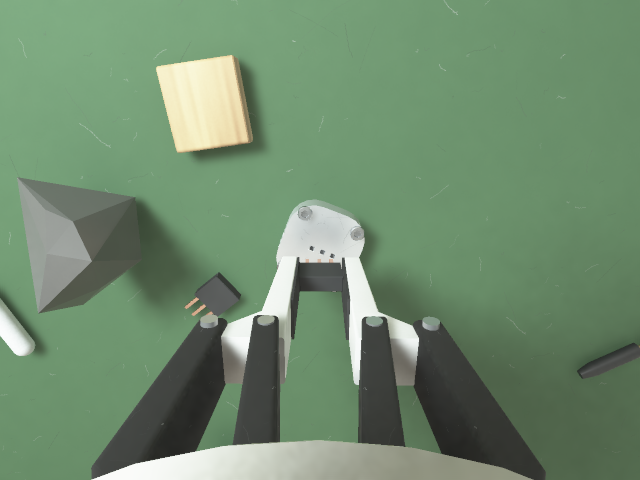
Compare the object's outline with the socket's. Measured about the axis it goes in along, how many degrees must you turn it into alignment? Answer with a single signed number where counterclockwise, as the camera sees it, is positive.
-21 degrees
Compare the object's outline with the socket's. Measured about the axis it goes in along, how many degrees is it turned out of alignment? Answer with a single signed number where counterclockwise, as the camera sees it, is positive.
+21 degrees
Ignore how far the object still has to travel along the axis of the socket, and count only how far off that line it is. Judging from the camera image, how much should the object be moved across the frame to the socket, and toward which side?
1.5 mm toward the right
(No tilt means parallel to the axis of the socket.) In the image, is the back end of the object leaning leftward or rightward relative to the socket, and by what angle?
Rightward, 2°
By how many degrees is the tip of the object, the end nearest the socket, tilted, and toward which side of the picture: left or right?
2° to the left
